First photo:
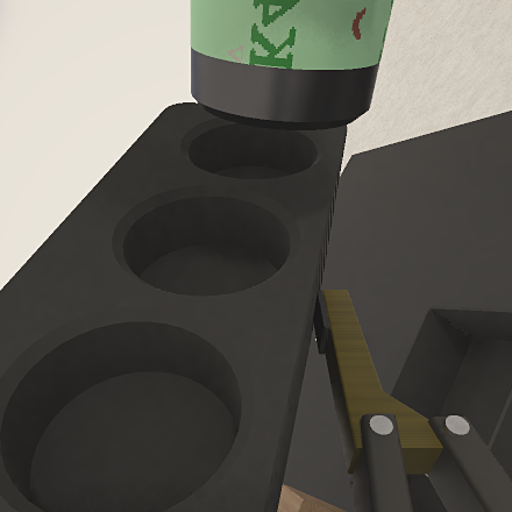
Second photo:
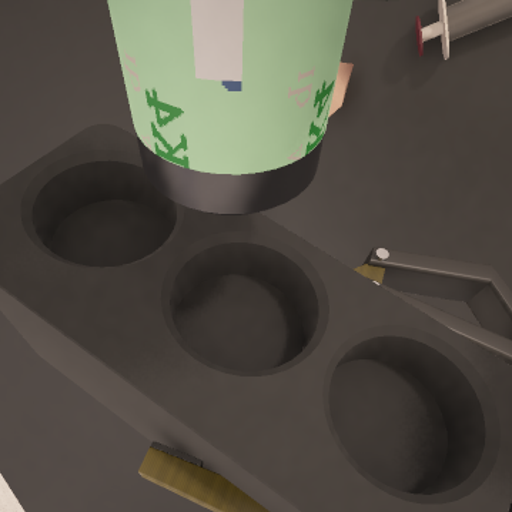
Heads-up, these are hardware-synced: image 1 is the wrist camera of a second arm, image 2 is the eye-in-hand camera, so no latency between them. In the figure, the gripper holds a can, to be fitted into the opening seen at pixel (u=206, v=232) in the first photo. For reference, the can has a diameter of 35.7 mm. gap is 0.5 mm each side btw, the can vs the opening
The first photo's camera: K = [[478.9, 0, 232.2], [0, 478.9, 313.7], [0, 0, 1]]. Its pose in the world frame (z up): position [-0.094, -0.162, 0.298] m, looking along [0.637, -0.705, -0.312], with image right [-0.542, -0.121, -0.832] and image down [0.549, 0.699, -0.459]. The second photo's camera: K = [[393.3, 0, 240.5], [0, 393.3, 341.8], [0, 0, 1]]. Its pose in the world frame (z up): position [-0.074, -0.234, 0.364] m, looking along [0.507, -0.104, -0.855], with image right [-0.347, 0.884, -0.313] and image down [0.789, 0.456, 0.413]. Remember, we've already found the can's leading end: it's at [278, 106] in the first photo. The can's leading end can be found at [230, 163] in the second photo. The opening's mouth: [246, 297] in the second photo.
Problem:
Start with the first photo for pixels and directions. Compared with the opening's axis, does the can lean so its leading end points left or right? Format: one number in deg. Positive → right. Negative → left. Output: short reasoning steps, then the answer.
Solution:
Leading end at [278, 106]
10 mm back along its center line: [284, 50]
If it were straight, that would be at [282, 52]
The difference has a component of 3.0 px right
At about 5.3 px/mm, that's 3.0 / 5.3 = 0.6 mm
Its back end leans asin(0.6 / 10) = 3° that way, so its leading end points left
=> -3
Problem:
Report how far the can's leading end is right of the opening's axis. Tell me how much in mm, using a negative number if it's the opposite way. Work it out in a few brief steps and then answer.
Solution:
Leading end at [278, 106], opening at [206, 232]
Gap along the axis ≈ 22.2 mm
Pushed straight in, it lands at [272, 202]
Its miss has a component of 65.8 px right
Scale that way ≈ 4.42 px/mm
Offset = 65.8 / 4.42 = 14.9 mm
=> +14.9
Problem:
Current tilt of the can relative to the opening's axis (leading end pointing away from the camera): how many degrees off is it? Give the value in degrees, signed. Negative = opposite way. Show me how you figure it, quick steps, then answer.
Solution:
Leading end at [278, 106]
10 mm back along its center line: [284, 50]
If it were straight, that would be at [282, 52]
The difference has a component of 2.1 px away from the camera
At about 1.69 px/mm, that's 2.1 / 1.69 = 1.2 mm
Its back end leans asin(1.2 / 10) = 7° that way, so its leading end points toward the camera
=> -7
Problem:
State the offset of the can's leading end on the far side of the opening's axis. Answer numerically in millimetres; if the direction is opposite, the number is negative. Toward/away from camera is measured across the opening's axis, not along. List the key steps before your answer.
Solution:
The first photo: leading end at [278, 106], opening at [206, 232]
The second photo: leading end at [230, 163], opening at [246, 297]
Let g be the gap along the axis, d the offset away from the first photo's camera, and s the offset to the right in the first photo
s ≈ 14.9 mm
In the first photo it looks 24.6 mm out along the axis: 0.82 g + 0.57 d - 0.05 s = 24.6
In the second photo it looks -10.0 mm across the axis (right is positive): -0.99 d + 0.16 s = -10.0
Solving: g = 22.2 mm, d = 12.5 mm
=> +12.5
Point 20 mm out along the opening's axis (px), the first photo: [202, 144]
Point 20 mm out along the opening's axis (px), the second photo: [260, 242]
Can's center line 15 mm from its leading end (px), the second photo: [230, 86]
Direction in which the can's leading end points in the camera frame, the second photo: [-0.02, 0.52, 0.85]
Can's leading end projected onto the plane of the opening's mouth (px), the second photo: [222, 235]
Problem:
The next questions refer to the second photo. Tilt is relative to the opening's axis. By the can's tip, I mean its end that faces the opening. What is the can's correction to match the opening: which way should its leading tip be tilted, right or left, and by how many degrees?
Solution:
Left, 6 degrees
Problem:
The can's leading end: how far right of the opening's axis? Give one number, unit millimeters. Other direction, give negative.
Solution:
-8.6
